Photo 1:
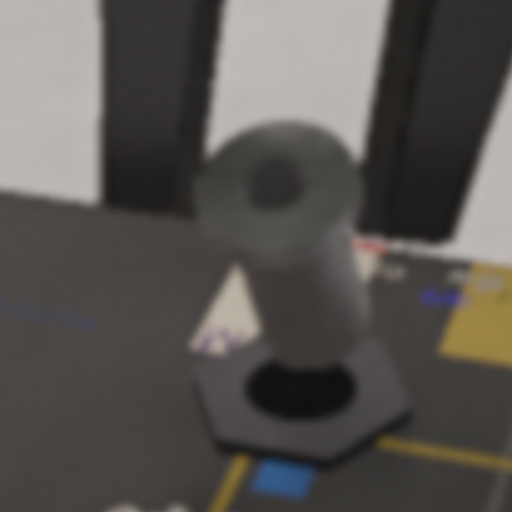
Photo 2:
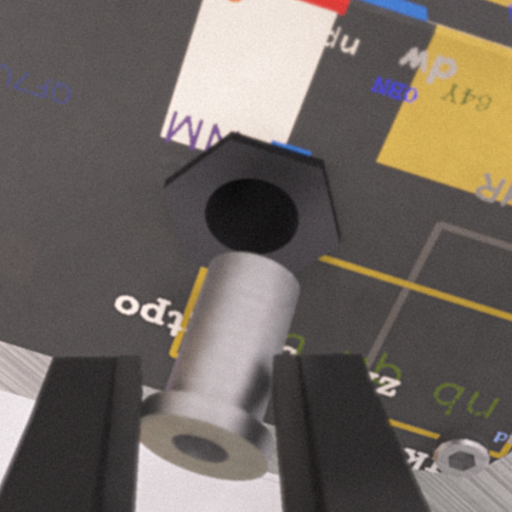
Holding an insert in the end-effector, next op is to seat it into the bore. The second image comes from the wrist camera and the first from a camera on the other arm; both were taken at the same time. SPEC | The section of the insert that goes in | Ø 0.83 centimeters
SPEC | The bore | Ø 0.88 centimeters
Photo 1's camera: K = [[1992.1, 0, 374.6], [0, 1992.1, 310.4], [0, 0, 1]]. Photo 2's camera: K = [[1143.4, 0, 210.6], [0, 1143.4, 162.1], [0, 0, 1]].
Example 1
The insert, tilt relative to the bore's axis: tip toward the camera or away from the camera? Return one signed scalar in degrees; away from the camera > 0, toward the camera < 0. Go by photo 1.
19
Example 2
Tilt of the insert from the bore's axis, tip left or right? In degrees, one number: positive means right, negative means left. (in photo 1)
9
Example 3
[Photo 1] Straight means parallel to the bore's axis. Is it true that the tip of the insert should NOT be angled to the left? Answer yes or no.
no
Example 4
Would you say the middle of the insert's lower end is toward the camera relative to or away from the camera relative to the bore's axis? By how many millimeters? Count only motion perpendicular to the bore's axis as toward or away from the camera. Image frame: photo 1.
toward, 1.4 mm
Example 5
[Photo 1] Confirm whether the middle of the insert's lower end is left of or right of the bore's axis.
right
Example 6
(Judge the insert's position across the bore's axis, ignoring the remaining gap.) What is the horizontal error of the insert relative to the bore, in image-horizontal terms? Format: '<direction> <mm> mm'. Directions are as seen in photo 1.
right 1.0 mm
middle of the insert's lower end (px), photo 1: [314, 321]
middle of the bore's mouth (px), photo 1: [301, 387]
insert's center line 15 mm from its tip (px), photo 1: [279, 194]
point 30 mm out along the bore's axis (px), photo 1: [297, 31]
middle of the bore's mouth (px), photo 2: [251, 217]
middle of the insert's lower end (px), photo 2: [254, 279]
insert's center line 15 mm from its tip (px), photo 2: [204, 435]
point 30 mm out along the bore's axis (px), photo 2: [205, 467]
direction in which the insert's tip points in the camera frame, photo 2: [0.29, -0.77, 0.57]
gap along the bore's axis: 7.2 mm
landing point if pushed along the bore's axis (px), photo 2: [262, 230]
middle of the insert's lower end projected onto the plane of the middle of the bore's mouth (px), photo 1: [315, 399]
